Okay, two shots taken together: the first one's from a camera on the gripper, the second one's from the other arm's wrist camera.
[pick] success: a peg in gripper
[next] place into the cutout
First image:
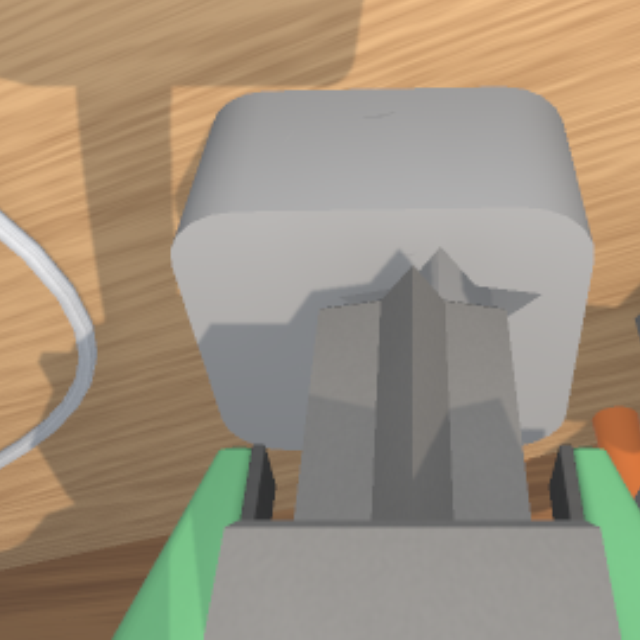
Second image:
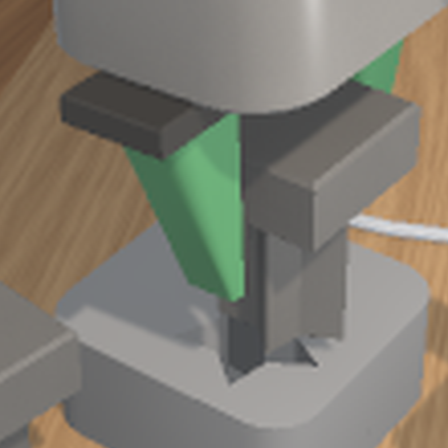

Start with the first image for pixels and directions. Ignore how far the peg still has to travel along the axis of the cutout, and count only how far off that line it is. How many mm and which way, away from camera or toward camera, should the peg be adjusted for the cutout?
5 mm away from the camera.

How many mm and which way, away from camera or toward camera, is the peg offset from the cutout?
5 mm toward the camera.

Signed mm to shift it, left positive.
-4 mm
